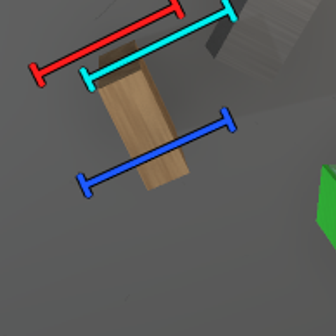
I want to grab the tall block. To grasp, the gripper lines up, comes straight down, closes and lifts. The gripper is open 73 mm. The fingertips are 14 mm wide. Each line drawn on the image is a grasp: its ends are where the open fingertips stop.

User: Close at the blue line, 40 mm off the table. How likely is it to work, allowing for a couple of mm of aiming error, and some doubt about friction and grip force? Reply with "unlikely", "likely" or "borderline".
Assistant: likely
